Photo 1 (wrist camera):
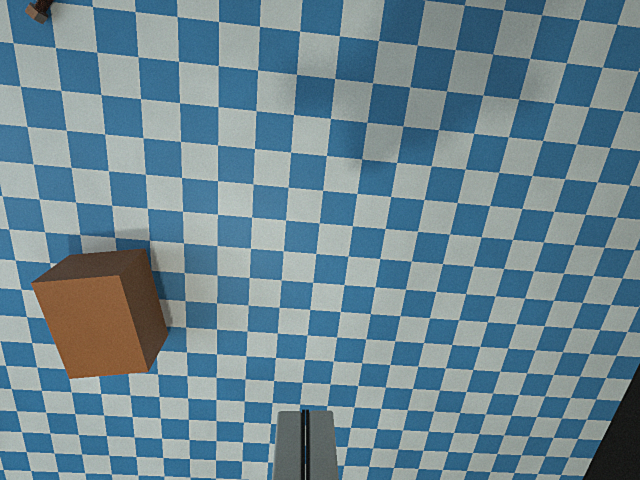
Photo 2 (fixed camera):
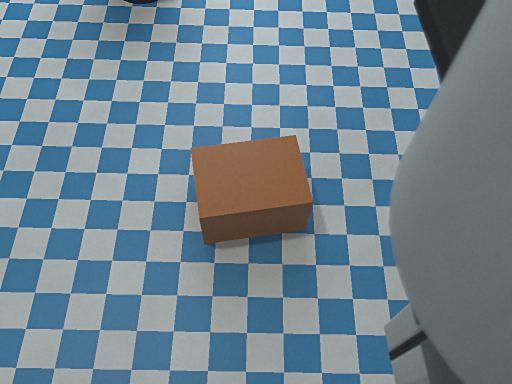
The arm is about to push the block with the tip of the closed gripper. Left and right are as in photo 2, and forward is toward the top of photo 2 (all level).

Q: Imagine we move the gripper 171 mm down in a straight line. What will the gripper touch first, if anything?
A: The table
